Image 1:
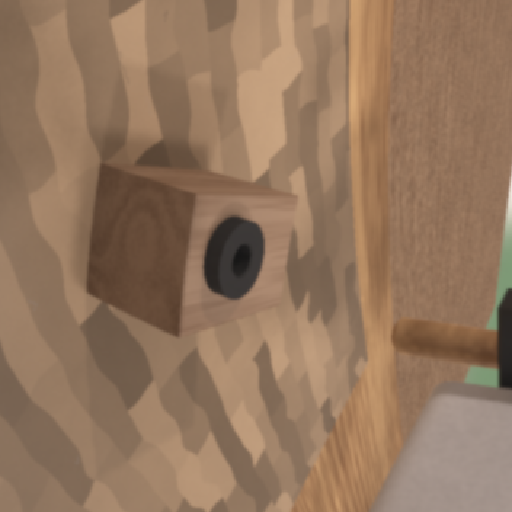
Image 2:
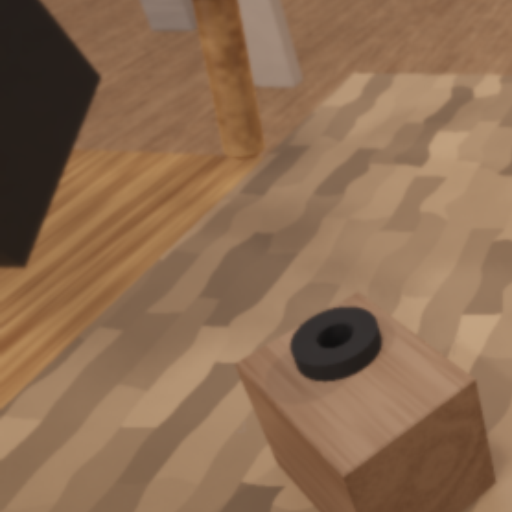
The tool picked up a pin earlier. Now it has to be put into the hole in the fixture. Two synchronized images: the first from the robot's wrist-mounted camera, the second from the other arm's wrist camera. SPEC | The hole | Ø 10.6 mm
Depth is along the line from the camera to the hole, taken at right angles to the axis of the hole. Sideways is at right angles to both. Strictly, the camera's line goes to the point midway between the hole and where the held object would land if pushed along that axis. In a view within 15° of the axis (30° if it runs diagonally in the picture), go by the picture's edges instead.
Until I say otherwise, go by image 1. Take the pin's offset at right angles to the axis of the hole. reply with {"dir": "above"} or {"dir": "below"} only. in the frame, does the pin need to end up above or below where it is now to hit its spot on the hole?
{"dir": "above"}
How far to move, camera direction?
9.7 mm away from the camera.
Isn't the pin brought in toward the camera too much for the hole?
Yes
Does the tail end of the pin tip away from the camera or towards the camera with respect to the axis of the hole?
towards
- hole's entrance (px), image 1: (242, 260)
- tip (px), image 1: (396, 334)
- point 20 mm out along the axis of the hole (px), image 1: (293, 277)
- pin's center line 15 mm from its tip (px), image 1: (448, 342)
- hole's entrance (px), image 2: (334, 334)
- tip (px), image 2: (246, 154)
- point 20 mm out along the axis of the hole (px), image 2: (317, 282)
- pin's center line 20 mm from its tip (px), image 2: (231, 81)
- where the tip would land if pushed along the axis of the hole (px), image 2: (305, 324)
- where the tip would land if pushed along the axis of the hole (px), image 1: (221, 275)
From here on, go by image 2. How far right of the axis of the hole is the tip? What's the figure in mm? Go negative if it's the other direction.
-6.9
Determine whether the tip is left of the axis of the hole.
yes
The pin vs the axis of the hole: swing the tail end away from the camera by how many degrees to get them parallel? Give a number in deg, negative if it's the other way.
-5
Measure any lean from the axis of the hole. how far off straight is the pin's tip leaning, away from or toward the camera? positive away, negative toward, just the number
-5°
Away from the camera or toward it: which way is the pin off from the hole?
away
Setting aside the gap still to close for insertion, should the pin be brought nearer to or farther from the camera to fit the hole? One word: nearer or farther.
nearer
